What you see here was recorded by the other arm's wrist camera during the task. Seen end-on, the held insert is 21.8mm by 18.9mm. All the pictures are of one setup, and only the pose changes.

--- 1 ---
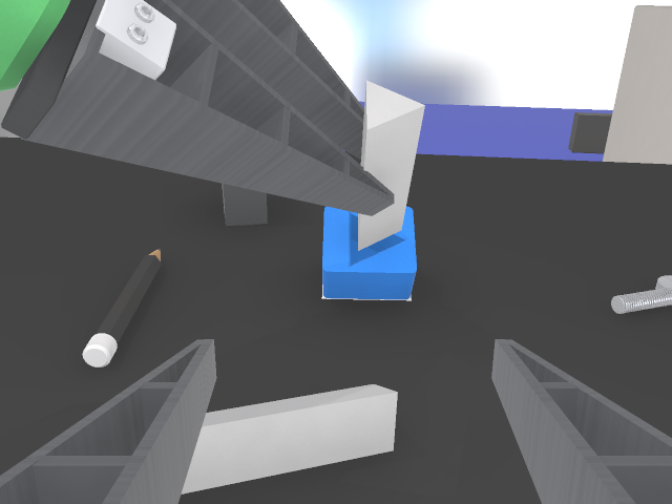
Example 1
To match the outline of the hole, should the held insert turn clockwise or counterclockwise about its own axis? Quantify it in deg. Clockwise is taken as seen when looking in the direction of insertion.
0.0°
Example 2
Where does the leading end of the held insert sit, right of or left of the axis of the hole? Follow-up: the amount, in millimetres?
Right, 1.1 mm
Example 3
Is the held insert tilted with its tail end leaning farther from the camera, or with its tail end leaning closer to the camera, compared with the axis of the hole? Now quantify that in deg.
Closer, 3.1°
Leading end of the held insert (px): [372, 229]
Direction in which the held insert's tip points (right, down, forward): [-0.01, 0.50, 0.86]

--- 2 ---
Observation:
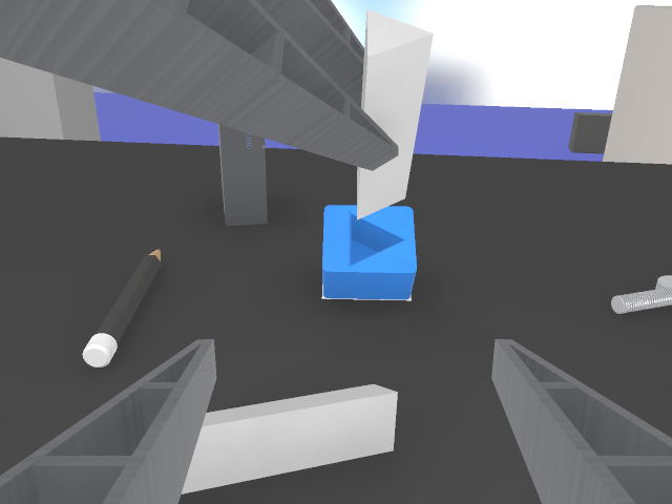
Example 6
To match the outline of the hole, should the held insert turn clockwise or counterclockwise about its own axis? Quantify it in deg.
0.0°
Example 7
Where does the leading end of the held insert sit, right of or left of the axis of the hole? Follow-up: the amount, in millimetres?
0.0 mm
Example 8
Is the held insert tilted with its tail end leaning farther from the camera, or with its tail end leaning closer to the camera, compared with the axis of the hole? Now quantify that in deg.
0.0°
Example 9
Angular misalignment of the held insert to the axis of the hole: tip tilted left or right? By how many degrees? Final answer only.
0.0°
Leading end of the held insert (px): [373, 197]
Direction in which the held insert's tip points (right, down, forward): [-0.01, 0.55, 0.84]

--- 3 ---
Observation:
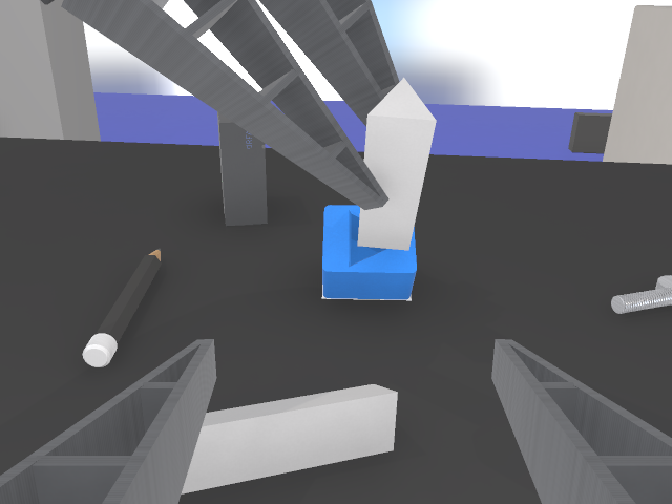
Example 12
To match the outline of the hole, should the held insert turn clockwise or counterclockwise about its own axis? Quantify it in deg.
Counterclockwise, 34.7°
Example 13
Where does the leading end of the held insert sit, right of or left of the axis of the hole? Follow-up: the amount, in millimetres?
Right, 6.2 mm
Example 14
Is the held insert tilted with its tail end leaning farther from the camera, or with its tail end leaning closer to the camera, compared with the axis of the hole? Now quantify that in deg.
Closer, 0.4°
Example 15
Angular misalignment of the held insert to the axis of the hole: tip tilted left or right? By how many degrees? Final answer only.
Left, 0.2°
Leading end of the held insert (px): [383, 236]
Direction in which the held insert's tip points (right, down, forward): [-0.01, 0.54, 0.84]

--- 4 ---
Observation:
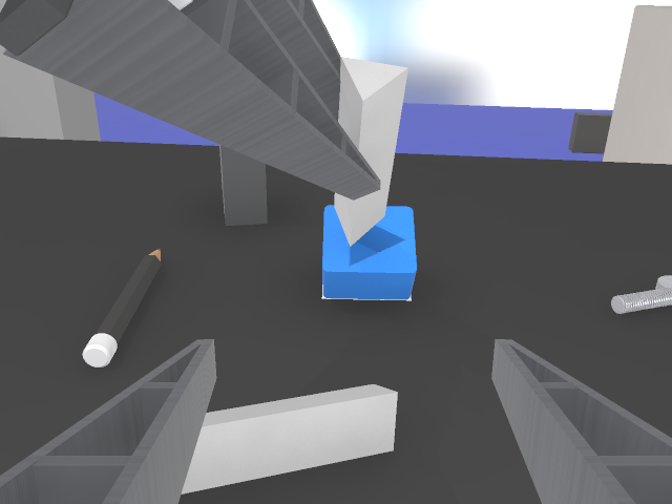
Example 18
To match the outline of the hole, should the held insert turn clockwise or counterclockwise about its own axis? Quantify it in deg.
Clockwise, 18.4°
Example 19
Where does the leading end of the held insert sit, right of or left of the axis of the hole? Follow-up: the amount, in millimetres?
Left, 5.9 mm
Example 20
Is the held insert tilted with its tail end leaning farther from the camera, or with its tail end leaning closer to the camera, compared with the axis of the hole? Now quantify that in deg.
Farther, 1.8°
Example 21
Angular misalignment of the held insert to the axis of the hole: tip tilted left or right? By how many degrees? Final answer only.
Left, 1.1°
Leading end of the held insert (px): [356, 222]
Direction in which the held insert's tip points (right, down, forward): [-0.03, 0.57, 0.82]

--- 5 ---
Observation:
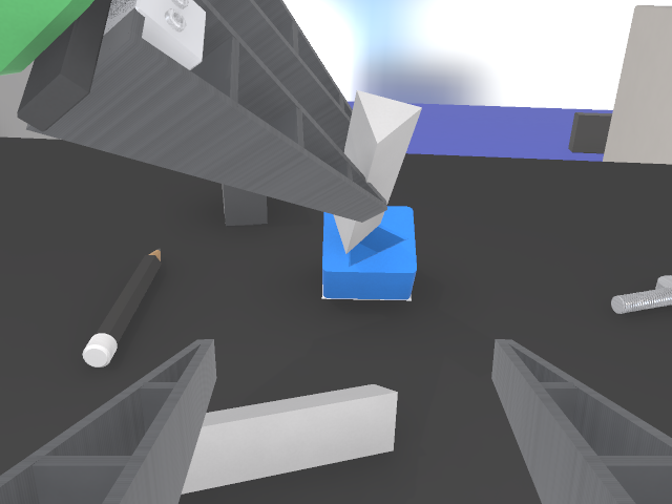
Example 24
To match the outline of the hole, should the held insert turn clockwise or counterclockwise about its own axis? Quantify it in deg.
Clockwise, 17.6°
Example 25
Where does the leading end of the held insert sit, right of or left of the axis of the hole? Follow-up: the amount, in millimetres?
Left, 7.2 mm
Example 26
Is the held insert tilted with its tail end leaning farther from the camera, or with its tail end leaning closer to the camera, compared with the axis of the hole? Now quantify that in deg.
Closer, 5.5°
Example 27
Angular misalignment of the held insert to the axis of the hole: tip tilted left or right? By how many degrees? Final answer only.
Left, 6.4°
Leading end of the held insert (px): [352, 229]
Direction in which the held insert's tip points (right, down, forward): [-0.11, 0.45, 0.88]

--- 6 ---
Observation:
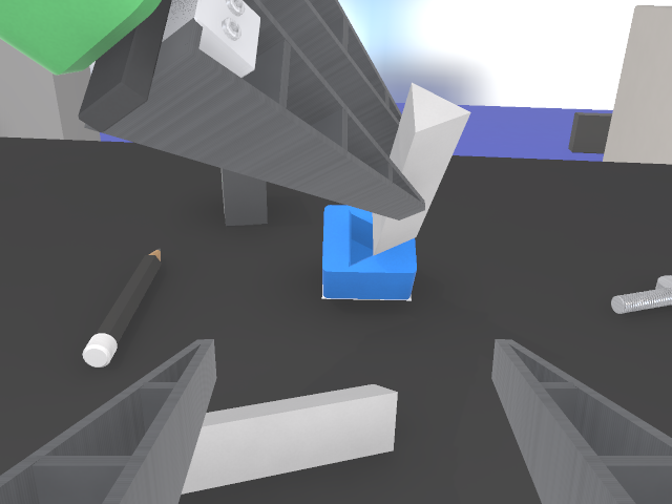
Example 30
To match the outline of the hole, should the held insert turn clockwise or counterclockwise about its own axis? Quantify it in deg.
Clockwise, 0.4°
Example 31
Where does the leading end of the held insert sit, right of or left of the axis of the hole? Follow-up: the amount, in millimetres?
Right, 7.6 mm
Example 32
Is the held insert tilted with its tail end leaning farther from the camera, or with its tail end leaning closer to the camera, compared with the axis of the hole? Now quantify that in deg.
Closer, 1.3°
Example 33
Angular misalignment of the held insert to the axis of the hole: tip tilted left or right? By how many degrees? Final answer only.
Left, 6.5°
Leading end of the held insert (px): [387, 235]
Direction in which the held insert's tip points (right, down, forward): [-0.12, 0.51, 0.85]

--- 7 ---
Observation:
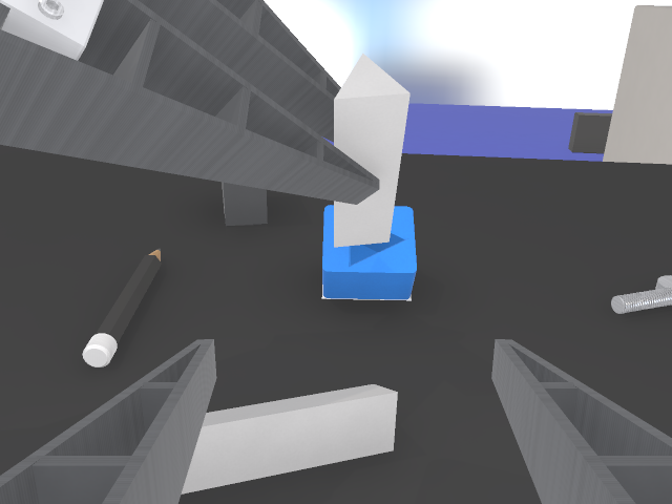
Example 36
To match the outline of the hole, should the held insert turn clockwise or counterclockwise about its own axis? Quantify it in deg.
Counterclockwise, 22.3°
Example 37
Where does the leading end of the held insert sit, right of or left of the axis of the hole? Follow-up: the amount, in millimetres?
Left, 4.2 mm
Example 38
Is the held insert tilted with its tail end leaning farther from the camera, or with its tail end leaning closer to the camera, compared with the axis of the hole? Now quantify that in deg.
0.0°
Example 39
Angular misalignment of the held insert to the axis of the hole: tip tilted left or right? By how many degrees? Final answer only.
Right, 0.3°
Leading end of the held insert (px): [359, 231]
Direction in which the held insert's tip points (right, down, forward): [0.00, 0.55, 0.84]
